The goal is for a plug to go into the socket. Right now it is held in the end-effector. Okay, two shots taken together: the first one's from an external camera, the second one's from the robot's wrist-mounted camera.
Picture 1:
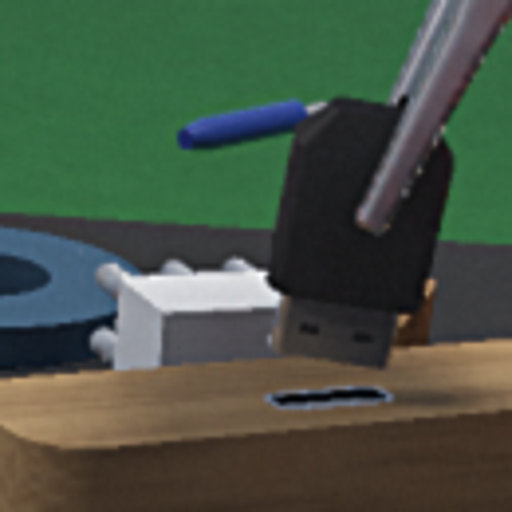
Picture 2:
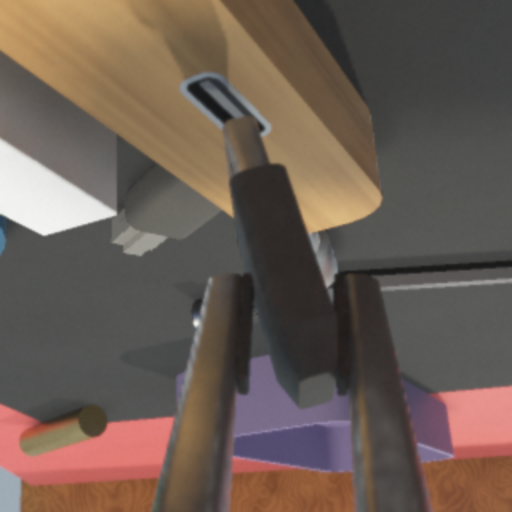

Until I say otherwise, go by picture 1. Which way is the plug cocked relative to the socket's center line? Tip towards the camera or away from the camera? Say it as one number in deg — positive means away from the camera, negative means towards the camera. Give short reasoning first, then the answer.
If it were straight, the plug would be seen about 72° from end-on
It's seen about 61° from end-on
Its rear end leans 72 - 61 = 11° towards the camera, so its tip points away from the camera
Final answer: 11
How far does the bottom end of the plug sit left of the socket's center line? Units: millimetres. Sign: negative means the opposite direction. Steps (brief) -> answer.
Tip at [329, 353], socket at [329, 397]
Gap along the axis ≈ 7.8 mm
Pushed straight in, it lands at [324, 401]
Its miss has a component of 4.4 px left
Scale that way ≈ 6.45 px/mm
Offset = 4.4 / 6.45 = 0.7 mm
Final answer: 0.7
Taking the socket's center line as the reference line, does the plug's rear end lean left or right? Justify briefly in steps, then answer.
Tip at [329, 353]
30 mm back along its center line: [367, 181]
If it were straight, that would be at [348, 166]
The difference has a component of 20.2 px right
At about 6.66 px/mm, that's 20.2 / 6.66 = 3.0 mm
Its rear end leans asin(3.0 / 30) = 6° that way, so its tip points left
Final answer: right
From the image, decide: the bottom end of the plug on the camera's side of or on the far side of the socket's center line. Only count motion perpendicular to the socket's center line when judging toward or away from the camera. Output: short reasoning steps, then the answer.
Picture 1: tip at [329, 353], socket at [329, 397]
Picture 2: tip at [241, 152], socket at [227, 109]
Let g be the gap along the axis, d the offset away from picture 1's camera, and s the offset to the right in picture 1
s ≈ -0.7 mm
In picture 1 it looks 6.8 mm out along the axis: 0.95 g + 0.32 d = 6.8
In picture 2 it looks 1.8 mm across the axis (right is positive): -1.0 d + 0.04 s = 1.8
Solving: g = 7.8 mm, d = -1.8 mm
Final answer: camera's side
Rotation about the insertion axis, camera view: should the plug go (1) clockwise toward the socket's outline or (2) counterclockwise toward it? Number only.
2
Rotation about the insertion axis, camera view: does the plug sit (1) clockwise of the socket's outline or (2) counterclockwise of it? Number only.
1
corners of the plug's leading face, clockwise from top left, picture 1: [270, 335], [388, 354], [389, 371], [269, 352]
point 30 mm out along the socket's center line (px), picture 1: [348, 212]
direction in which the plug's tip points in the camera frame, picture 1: [-0.23, 0.86, 0.45]
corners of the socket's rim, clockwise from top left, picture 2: [181, 85], [213, 73], [269, 130], [240, 140]
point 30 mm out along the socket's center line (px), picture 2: [238, 278]
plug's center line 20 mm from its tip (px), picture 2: [274, 257]
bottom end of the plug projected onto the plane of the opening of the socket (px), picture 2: [239, 111]
